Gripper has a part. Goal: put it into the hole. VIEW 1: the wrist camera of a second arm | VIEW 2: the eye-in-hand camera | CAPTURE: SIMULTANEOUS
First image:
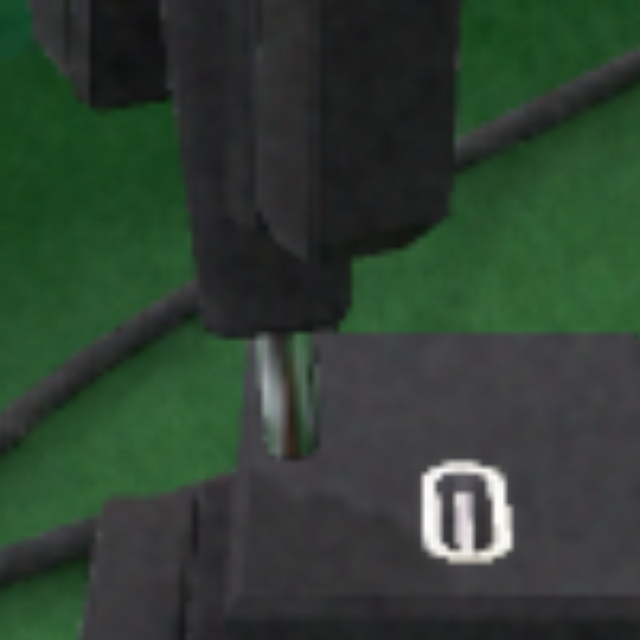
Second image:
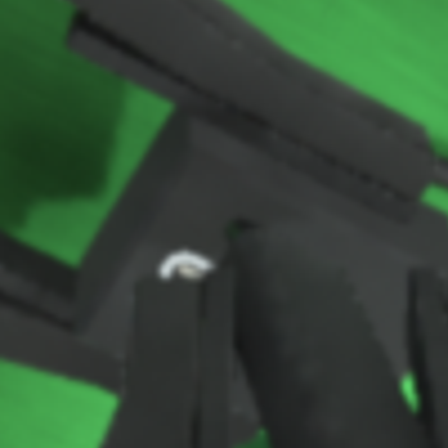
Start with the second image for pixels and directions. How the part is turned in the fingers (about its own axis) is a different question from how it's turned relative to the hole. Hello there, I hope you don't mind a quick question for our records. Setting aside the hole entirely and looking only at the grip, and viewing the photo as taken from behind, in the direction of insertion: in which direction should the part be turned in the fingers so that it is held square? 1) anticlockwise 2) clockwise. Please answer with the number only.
1
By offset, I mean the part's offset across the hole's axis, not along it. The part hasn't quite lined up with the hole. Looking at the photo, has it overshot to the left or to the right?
It has overshot to the right.
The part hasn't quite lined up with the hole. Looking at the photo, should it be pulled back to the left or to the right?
It should be pulled back to the left.
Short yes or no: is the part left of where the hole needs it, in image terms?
No
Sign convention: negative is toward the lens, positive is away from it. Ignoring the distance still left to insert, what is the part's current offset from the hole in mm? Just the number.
-6.8
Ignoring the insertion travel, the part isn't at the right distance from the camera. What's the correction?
Move it farther from the camera.
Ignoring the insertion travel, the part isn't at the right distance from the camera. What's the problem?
It's too close to the camera.
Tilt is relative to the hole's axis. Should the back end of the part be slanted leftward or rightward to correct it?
It should be slanted leftward.
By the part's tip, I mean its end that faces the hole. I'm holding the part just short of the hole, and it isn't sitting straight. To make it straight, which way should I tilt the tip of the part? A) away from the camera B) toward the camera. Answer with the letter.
B
